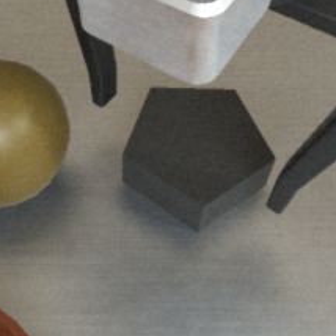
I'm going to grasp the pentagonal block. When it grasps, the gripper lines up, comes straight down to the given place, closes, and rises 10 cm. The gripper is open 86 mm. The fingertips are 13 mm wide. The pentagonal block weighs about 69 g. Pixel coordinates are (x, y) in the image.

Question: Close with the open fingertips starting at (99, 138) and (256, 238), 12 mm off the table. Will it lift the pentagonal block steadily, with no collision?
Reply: Yes.
